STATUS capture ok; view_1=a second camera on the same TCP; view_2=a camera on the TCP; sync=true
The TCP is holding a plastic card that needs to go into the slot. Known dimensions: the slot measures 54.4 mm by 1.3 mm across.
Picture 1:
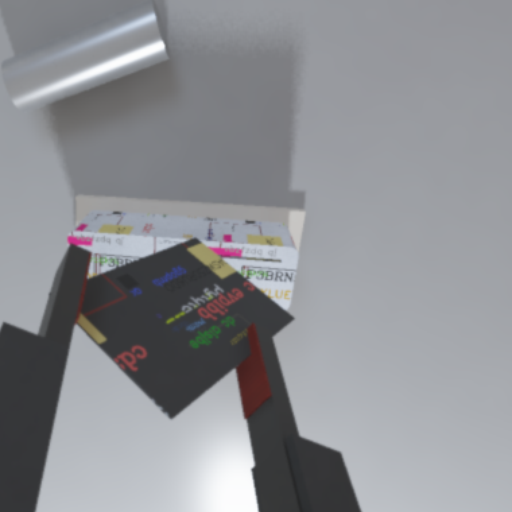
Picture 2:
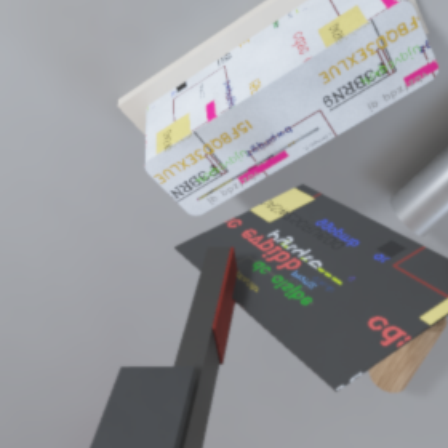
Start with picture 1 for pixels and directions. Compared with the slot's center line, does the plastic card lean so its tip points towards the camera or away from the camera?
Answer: away
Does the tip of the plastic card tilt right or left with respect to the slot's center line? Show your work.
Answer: Tip at (242, 276)
50 mm back along its center line: (175, 314)
If it were straight, that would be at (247, 333)
The difference has a component of 72.5 px left
At about 3.01 px/mm, that's 72.5 / 3.01 = 24.1 mm
Its rear end leans asin(24.1 / 50) = 29° that way, so its tip points right
=> right
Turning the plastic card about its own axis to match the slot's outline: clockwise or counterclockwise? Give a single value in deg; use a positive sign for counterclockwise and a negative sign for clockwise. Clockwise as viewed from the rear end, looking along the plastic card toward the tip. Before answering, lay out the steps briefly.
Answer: Across its tip, its midline runs from (197, 239) to (292, 316)
Matched to the slot, that would run from (191, 261) to (302, 293)
So it's rolled about 25° clockwise
=> 25
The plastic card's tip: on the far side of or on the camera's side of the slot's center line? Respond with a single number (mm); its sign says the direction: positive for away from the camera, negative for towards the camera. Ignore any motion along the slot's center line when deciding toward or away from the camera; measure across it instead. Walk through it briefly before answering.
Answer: Picture 1: tip at (242, 276), slot at (221, 256)
Picture 2: tip at (241, 214), slot at (256, 165)
Let g be the gap along the axis, d the offset away from picture 1's camera, and s the offset to the right in picture 1
s ≈ 9.0 mm
In picture 1 it looks 8.3 mm out along the axis: 0.34 g + 0.94 d - 0.05 s = 8.3
In picture 2 it looks 15.8 mm out along the axis: 0.58 g - 0.7 d + 0.41 s = 15.8
Solving: g = 22.4 mm, d = 1.2 mm
=> 1.2
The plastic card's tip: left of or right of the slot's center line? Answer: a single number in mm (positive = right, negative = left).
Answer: 9.0
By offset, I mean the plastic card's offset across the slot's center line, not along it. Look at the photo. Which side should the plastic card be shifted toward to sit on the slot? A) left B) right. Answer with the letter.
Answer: A
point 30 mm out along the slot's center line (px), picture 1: (220, 281)
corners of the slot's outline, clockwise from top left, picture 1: (164, 250), (280, 259), (279, 262), (164, 253)
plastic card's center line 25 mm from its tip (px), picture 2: (281, 240)
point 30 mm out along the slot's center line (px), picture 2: (266, 216)
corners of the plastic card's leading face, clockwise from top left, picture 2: (177, 244), (299, 185), (300, 187), (178, 246)
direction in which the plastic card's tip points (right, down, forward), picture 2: [-0.57, -0.39, 0.72]
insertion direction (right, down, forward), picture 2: [-0.16, -0.69, 0.71]
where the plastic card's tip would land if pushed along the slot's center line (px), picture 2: (235, 176)
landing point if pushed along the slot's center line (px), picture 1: (241, 258)
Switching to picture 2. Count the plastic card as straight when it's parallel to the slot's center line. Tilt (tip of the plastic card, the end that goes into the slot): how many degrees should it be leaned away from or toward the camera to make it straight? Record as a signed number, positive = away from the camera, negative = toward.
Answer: -12°
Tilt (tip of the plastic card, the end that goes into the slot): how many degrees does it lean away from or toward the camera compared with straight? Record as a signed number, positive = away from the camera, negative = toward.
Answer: 12°
